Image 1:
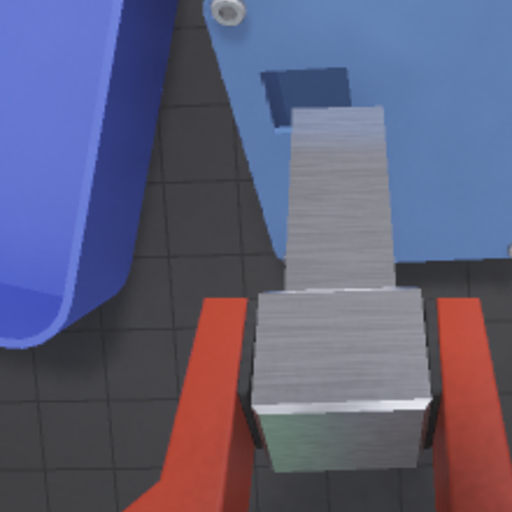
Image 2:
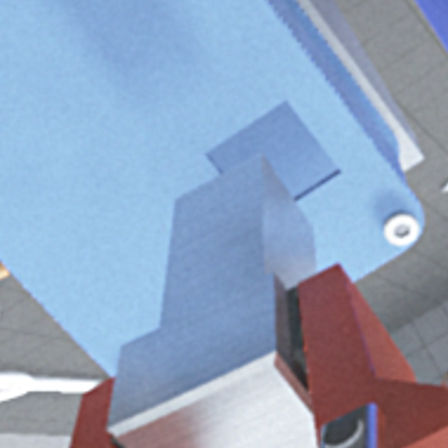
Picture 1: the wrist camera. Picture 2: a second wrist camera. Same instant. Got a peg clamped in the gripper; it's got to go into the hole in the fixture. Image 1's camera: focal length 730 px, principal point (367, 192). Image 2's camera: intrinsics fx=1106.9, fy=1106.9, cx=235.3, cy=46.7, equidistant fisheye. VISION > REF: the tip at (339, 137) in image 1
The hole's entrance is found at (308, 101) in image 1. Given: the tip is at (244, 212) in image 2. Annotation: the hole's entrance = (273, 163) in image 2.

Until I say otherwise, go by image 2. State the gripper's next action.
Turn the peg 4° anticlockwise, as seen from its rear end. Shift the peg 6.0 mm to the right and 3.7 mm nearer to the camera. Then slide it straight in.

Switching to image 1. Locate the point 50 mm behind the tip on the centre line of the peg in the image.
(342, 353)

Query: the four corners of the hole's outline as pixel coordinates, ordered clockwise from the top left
(259, 71), (346, 66), (354, 129), (274, 133)

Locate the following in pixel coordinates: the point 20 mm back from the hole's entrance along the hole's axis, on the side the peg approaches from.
(303, 169)

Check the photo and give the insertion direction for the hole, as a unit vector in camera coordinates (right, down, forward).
[0.00, -0.77, 0.64]

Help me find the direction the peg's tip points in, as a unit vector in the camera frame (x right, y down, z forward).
[-0.04, -0.77, 0.64]

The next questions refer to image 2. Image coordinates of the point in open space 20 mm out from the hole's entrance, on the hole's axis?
(279, 215)

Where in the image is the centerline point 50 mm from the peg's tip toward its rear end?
(242, 387)

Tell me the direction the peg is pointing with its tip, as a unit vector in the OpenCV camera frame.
[0.01, -0.37, 0.93]

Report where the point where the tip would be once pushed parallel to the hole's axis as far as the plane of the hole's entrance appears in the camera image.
(243, 183)

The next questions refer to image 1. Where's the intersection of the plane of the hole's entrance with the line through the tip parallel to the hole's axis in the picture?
(340, 100)

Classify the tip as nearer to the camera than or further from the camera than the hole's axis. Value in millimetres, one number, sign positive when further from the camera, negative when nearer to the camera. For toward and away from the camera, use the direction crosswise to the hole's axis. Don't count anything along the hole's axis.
-1.1

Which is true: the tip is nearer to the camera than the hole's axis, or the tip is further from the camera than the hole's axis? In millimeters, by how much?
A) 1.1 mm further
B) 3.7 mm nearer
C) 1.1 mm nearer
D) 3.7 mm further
C

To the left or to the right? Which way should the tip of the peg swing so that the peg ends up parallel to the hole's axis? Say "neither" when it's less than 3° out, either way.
neither
